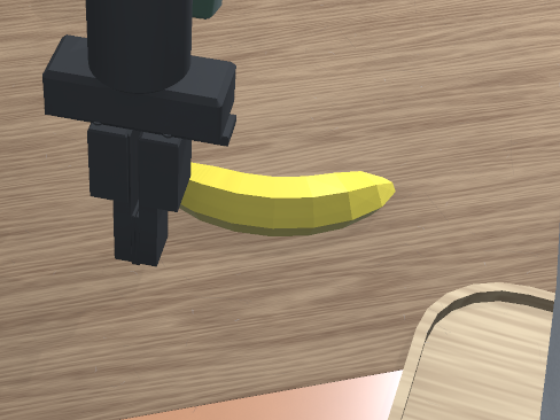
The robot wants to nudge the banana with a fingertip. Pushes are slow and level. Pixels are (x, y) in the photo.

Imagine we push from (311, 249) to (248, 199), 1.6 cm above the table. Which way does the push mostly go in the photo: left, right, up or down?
left

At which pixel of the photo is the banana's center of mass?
(273, 199)

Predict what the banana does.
It slides, and turns clockwise by about 20° (seen from above).
